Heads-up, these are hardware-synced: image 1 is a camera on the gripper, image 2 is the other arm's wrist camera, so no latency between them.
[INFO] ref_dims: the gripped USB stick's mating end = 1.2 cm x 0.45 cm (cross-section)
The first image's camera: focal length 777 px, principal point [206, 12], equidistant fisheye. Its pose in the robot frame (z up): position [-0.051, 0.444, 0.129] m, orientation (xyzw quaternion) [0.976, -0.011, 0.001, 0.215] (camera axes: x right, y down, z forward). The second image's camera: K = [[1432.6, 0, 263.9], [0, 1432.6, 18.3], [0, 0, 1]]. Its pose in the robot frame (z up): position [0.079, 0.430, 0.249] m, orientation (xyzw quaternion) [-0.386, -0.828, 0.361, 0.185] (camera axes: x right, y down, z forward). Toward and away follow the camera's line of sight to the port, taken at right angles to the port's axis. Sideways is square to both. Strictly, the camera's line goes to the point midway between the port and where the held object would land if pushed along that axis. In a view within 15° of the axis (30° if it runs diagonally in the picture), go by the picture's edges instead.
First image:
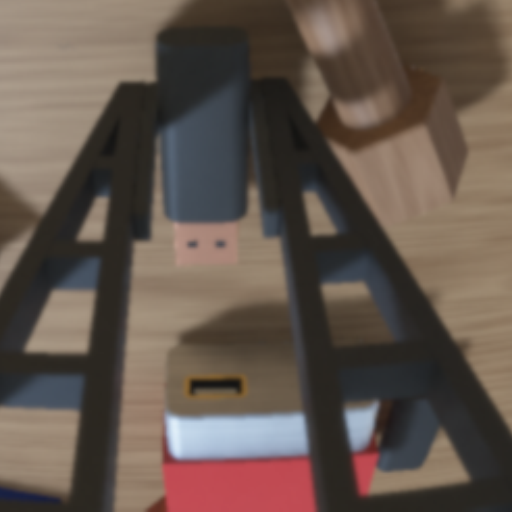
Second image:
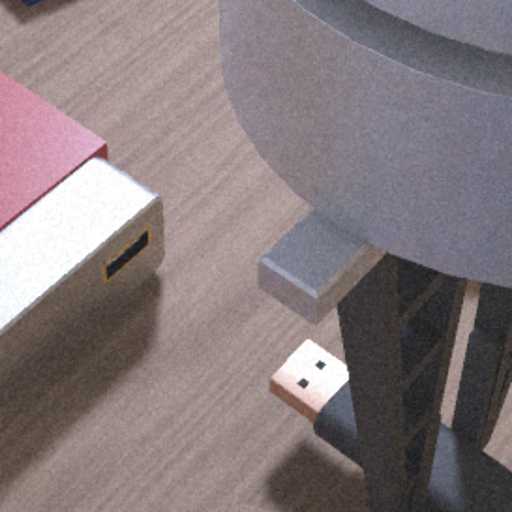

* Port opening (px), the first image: [215, 386]
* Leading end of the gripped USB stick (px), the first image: [206, 257]
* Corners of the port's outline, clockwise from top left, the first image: [189, 378], [242, 377], [243, 393], [188, 395]
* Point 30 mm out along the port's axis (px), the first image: [213, 299]
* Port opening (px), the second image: [127, 254]
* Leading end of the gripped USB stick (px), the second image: [288, 364]
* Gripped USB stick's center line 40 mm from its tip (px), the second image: [461, 487]
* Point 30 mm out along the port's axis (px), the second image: [239, 333]
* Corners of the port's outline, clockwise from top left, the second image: [105, 265], [147, 229], [148, 244], [106, 280]
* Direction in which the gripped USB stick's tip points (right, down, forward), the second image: [-0.77, -0.44, 0.46]
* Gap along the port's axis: 41.3 mm
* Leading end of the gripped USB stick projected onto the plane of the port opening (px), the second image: [131, 253]
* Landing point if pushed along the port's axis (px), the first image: [210, 383]
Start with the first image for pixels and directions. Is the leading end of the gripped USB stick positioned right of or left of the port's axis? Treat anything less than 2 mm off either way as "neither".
neither
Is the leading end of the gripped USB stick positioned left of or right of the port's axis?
Left
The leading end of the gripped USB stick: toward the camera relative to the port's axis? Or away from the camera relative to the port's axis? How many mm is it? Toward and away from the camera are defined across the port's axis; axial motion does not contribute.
Away, 0.9 mm
